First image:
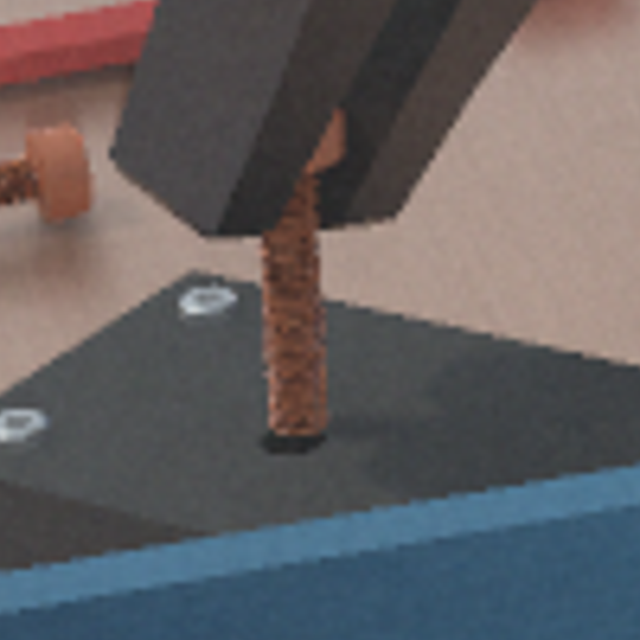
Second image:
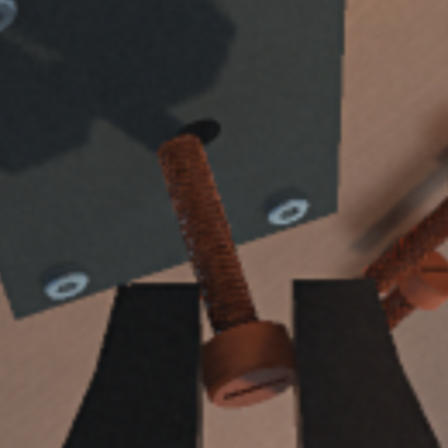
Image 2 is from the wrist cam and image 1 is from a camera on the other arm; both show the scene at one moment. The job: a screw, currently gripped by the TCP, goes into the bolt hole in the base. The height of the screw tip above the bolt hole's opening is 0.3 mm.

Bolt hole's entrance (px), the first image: [292, 440]
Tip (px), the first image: [299, 424]
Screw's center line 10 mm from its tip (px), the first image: [291, 283]
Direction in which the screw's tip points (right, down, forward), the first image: [0.08, 0.90, 0.44]
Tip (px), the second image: [178, 147]
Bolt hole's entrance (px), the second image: [196, 134]
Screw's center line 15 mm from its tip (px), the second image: [228, 302]
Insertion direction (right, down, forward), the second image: [-0.35, -0.79, 0.51]
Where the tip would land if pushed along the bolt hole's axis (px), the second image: [177, 145]
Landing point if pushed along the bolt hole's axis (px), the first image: [299, 428]
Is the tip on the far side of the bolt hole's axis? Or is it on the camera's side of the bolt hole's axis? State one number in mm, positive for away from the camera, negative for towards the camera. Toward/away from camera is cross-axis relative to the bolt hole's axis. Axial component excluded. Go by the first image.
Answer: +1.8
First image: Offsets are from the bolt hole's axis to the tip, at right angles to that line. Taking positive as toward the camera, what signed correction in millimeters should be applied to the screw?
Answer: +1.8 mm
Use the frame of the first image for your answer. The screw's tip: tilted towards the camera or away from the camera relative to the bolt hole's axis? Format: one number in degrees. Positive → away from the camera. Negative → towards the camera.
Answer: -3
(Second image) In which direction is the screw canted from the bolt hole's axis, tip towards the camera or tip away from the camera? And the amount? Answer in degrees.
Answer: 0°
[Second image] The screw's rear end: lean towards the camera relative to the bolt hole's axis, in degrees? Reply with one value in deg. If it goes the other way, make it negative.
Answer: 0
